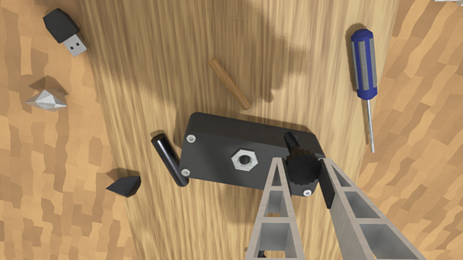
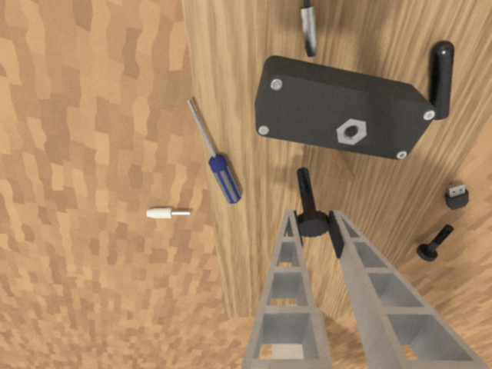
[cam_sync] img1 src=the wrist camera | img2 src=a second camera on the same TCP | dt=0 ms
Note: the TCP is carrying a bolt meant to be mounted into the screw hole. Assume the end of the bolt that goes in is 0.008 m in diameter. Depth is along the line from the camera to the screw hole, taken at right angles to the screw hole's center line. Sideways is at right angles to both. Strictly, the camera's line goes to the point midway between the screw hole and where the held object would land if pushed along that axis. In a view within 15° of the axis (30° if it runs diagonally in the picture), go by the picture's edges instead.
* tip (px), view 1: (289, 136)
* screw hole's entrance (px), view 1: (244, 160)
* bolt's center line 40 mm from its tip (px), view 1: (301, 165)
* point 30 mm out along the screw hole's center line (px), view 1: (246, 187)
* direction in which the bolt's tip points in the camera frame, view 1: [0.01, -0.38, 0.93]
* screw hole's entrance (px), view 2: (352, 132)
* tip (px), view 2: (302, 170)
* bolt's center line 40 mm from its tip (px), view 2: (311, 221)
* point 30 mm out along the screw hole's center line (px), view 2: (366, 161)
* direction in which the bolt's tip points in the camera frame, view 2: [0.00, -0.75, 0.66]
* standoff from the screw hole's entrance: 7.3 mm
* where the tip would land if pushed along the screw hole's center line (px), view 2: (300, 164)
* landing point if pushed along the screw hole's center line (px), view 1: (287, 131)
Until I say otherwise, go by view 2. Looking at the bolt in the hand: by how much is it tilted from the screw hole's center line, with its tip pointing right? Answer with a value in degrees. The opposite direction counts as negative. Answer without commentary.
3
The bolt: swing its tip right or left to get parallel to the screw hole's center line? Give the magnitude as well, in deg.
left, 3°
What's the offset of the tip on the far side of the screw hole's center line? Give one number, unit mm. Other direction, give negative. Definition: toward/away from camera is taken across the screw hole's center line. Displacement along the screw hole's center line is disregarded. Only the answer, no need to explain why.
10.5
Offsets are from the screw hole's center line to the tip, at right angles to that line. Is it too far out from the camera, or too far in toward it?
Too far out from the camera, 10.5 mm.
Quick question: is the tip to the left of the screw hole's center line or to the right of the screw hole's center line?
left
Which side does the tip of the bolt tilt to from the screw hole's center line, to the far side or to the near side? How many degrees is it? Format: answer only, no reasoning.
near side, 6°
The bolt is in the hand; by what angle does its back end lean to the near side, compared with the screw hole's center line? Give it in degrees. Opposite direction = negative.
-6
